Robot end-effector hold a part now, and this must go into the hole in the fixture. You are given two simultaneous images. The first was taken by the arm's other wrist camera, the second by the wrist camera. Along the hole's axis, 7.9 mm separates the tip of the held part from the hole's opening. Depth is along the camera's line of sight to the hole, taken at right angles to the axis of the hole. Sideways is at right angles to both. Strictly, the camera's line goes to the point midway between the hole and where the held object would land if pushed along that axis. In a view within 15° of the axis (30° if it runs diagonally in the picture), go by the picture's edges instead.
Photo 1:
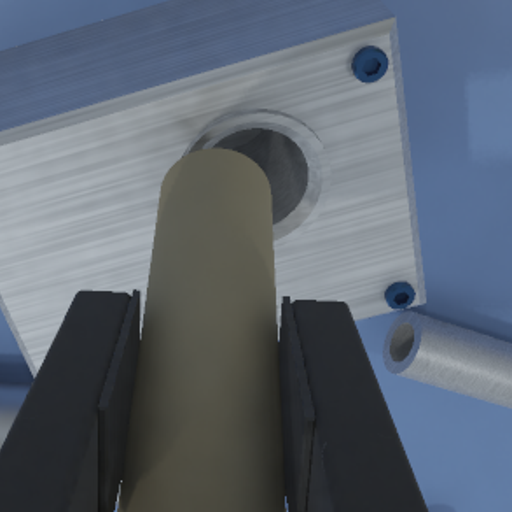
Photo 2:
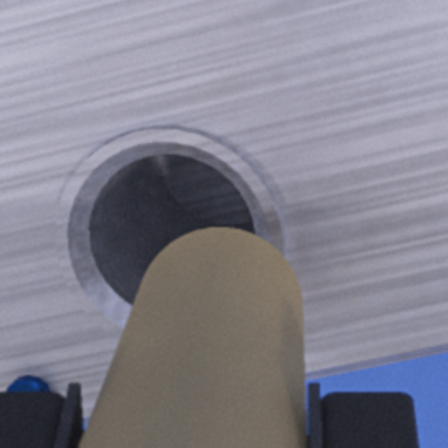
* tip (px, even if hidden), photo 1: [215, 190]
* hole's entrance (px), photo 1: [253, 186]
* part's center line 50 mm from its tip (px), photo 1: [205, 421]
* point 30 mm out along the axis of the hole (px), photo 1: [286, 284]
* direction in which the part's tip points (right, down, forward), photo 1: [0.07, -0.64, 0.76]
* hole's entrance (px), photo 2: [167, 242]
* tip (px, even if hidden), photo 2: [221, 303]
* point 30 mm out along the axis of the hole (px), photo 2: [93, 351]
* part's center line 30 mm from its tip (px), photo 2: [203, 411]
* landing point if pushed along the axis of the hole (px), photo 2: [234, 277]
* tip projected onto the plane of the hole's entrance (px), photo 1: [210, 168]
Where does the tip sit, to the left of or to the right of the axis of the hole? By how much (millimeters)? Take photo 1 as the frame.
left, 6.3 mm
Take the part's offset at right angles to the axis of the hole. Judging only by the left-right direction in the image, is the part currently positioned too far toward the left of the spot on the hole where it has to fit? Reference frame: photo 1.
Yes
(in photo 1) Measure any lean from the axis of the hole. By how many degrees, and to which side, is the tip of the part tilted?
9.0° to the right
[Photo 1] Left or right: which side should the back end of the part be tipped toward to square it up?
Right
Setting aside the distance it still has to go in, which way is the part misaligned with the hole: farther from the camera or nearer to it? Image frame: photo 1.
Nearer
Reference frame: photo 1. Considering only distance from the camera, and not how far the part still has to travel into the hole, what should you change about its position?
Move it farther from the camera
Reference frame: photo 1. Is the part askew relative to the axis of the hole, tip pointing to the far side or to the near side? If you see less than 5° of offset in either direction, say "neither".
neither
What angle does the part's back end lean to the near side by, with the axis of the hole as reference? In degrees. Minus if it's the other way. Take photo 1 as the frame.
-1.9
